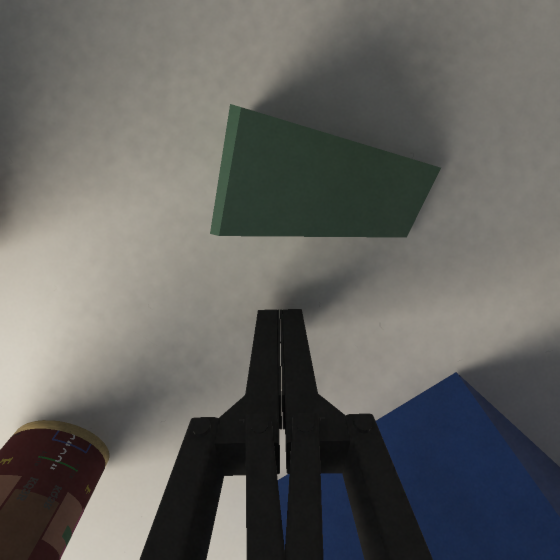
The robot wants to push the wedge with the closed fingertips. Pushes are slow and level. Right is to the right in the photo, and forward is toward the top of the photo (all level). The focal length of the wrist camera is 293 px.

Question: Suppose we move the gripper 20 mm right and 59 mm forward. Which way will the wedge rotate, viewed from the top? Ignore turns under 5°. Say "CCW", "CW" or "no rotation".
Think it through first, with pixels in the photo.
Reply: The push goes from (280, 326) to (341, 179).
In the photo, it goes mostly up.
The center of mass is at (313, 179). Projected to the push's height, it's at (310, 175).
The push's line passes right of the center of mass.
Pushing up, right of the center of mass, turns it counterclockwise.
Answer: CCW
